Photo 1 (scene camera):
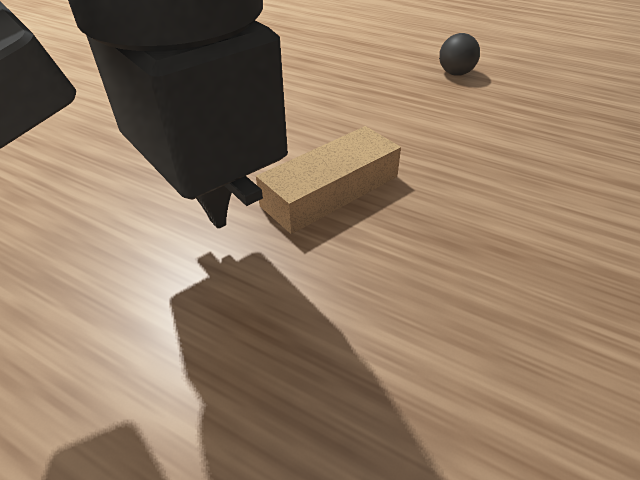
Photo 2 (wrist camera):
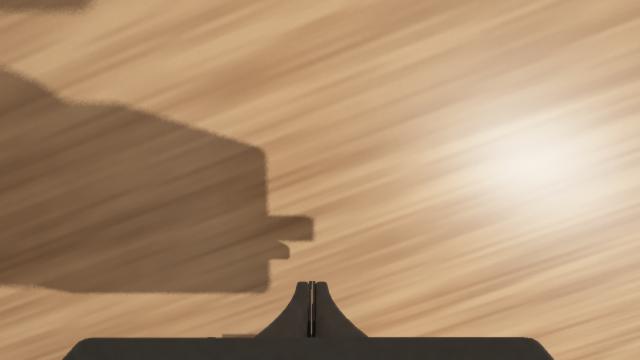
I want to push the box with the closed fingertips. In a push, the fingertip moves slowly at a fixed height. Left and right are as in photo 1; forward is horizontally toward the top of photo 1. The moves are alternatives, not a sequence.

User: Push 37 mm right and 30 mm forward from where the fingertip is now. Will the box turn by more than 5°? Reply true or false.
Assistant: false

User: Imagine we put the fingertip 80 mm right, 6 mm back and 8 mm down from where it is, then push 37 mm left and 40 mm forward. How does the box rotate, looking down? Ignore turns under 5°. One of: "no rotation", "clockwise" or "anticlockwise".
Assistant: clockwise

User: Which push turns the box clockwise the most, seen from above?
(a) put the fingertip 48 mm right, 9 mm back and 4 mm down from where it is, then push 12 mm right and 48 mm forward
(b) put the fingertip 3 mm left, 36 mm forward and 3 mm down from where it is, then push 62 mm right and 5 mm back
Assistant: (a)

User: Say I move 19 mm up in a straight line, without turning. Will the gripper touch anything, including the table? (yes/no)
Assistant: no

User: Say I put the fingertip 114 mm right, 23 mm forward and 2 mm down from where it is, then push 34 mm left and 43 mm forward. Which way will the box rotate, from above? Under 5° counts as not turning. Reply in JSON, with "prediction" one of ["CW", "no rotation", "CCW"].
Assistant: {"prediction": "CCW"}

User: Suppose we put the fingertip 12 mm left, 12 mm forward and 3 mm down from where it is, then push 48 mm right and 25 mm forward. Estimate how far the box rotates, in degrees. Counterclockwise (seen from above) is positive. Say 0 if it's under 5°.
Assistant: 0

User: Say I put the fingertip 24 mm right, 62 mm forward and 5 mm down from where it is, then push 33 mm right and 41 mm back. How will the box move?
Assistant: It slides, and turns counterclockwise by about 45° (seen from above).

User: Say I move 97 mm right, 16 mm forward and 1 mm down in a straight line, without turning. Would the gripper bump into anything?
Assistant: Yes.

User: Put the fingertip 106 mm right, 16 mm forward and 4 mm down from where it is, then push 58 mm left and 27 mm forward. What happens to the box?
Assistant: It slides, and turns clockwise by about 30° (seen from above).

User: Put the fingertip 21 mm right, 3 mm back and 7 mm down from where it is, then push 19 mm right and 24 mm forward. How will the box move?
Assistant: It slides along with almost no turn.

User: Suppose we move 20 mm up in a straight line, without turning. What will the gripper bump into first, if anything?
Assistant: Nothing

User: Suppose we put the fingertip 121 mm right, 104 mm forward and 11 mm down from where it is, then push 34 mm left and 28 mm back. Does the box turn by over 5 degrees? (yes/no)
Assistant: no

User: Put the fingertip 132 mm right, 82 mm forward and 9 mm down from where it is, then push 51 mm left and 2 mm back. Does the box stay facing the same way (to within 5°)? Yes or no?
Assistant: No

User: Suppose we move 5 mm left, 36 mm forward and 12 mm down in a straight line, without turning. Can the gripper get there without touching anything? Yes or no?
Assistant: Yes

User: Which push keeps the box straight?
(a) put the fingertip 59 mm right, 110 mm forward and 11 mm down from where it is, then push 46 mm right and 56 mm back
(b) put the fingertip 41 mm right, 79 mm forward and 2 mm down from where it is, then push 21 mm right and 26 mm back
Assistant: (b)

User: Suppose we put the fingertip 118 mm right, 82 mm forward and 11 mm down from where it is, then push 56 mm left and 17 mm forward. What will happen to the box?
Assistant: It slides, and turns counterclockwise by about 30° (seen from above).

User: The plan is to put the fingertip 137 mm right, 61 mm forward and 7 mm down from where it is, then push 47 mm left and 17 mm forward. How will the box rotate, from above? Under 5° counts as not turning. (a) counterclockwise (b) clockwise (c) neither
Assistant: a
